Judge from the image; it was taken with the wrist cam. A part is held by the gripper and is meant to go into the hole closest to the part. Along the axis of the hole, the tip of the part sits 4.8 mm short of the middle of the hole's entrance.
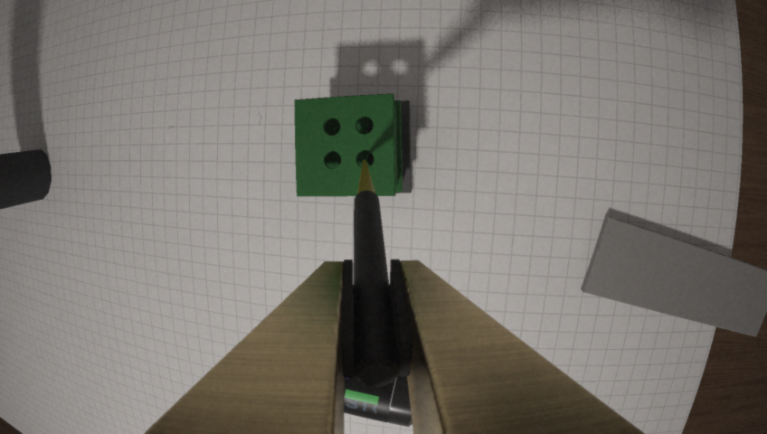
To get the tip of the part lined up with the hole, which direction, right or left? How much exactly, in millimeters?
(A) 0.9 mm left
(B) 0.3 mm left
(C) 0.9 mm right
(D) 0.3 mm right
A
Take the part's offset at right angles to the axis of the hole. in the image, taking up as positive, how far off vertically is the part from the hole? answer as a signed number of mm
-0.8 mm
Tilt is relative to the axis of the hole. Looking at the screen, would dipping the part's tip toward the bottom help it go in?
Yes
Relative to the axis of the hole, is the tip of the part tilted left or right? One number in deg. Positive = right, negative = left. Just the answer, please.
-13.0
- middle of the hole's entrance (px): (364, 159)
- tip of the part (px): (364, 161)
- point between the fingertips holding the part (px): (371, 276)
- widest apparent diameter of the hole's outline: 18 px
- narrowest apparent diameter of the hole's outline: 18 px
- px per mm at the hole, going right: 2.2
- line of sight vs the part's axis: 19.7°
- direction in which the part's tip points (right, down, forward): [-0.07, -0.44, 0.89]
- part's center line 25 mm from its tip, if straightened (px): (349, 162)
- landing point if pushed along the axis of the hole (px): (366, 161)
